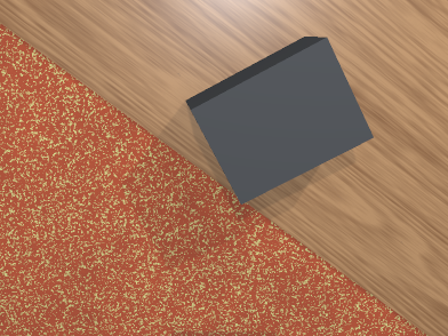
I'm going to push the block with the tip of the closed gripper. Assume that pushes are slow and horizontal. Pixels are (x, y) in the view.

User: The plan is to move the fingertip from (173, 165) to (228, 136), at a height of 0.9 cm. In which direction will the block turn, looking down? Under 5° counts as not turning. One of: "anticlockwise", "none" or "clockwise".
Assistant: none
